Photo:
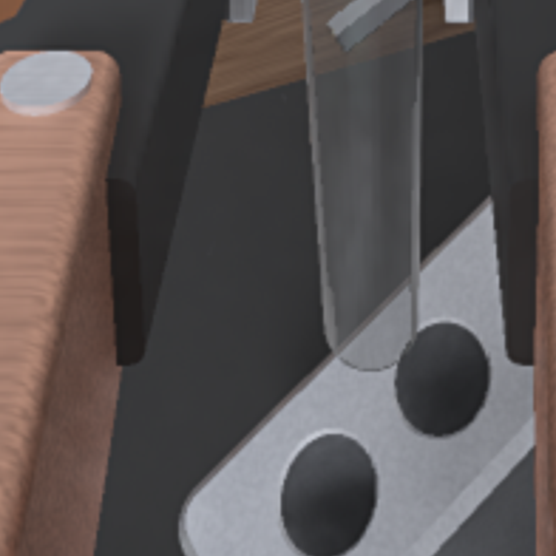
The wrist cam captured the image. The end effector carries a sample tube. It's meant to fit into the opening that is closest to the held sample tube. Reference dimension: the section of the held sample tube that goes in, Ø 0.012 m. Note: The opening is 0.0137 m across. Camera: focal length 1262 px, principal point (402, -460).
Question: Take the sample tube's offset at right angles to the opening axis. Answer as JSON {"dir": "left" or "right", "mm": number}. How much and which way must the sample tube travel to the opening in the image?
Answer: {"dir": "right", "mm": 2}
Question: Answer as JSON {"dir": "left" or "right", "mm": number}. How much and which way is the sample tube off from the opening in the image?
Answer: {"dir": "left", "mm": 2}
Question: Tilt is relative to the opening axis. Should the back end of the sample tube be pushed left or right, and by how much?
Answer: Left, 19°
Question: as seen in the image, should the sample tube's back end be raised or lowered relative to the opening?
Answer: it should be lowered.
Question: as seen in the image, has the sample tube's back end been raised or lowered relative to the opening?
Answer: it's been raised.
